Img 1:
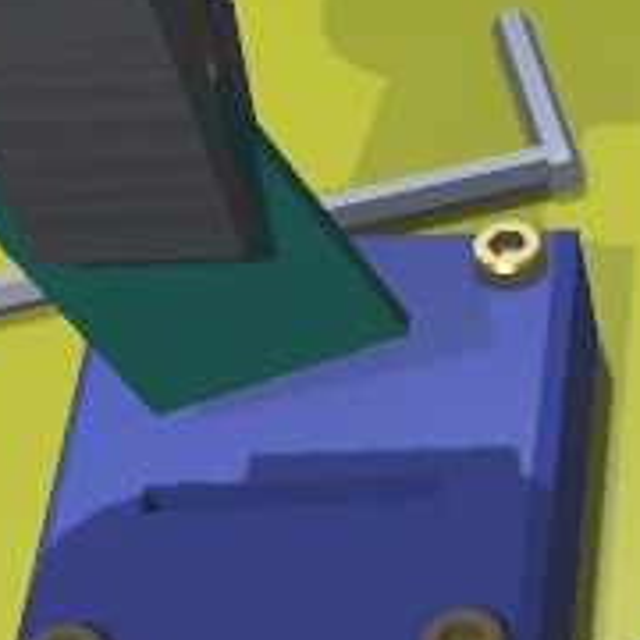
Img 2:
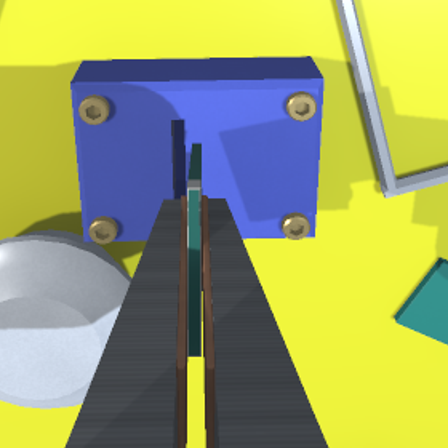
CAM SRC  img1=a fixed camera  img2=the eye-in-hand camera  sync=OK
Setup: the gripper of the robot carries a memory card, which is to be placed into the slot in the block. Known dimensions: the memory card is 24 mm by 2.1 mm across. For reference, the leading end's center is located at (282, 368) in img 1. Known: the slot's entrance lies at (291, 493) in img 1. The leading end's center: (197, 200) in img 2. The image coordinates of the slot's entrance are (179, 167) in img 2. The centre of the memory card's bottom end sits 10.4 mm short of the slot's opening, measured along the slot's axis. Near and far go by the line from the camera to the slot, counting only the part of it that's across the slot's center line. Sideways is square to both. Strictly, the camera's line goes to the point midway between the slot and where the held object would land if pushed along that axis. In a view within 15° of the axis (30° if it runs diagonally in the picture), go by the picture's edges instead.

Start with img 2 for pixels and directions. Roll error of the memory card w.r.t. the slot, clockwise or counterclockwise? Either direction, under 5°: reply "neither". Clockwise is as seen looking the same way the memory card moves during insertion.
neither
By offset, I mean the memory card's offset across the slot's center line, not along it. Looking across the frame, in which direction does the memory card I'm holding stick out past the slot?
To the right.
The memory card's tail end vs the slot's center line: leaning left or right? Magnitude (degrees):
2° left
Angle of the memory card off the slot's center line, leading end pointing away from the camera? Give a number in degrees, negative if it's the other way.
+20
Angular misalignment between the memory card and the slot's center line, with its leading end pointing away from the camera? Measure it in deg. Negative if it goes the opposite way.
+20
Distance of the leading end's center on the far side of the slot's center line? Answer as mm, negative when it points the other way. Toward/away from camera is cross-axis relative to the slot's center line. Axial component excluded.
+0.9
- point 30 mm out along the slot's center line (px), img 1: (204, 218)
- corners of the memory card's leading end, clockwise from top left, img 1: (160, 399), (411, 317), (408, 335), (157, 418)
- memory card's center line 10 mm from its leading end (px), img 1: (212, 285)
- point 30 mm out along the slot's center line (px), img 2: (174, 271)
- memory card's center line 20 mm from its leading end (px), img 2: (195, 238)
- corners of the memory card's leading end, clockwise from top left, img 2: (192, 143), (201, 143), (202, 259), (192, 259)
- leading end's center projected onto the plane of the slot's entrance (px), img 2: (196, 171)
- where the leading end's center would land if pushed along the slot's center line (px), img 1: (310, 457)
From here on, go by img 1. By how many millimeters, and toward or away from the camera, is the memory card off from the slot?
3.5 mm away from the camera.
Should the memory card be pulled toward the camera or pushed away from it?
pulled
